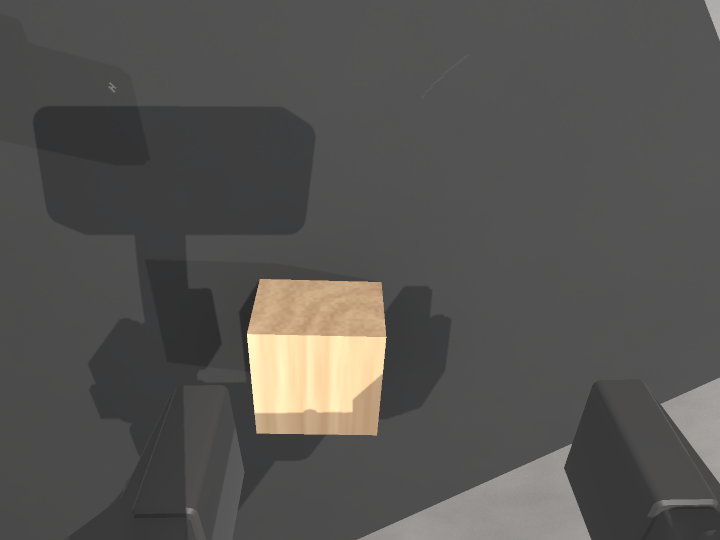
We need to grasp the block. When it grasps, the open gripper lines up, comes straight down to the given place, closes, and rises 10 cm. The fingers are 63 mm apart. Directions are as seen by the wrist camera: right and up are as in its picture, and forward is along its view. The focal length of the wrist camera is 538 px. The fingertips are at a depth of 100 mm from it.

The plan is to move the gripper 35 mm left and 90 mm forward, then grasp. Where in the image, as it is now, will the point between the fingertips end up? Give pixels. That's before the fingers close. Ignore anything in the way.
[286, 353]

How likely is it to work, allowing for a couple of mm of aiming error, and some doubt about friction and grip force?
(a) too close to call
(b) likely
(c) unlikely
a
